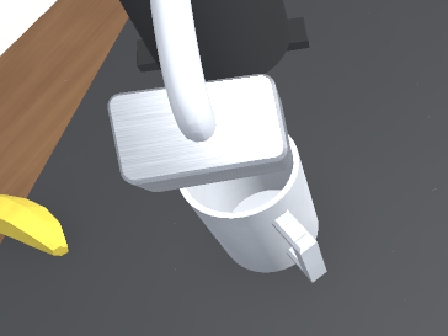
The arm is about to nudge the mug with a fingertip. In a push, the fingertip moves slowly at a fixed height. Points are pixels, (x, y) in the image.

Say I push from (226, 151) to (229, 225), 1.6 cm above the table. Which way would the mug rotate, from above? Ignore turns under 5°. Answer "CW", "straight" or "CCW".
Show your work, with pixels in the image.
In the image, it goes mostly down.
The center of mass is at (264, 211). Projected to the push's height, it's at (270, 224).
The push's line passes left of the center of mass.
Pushing down, left of the center of mass, turns it counterclockwise.
Answer: CCW
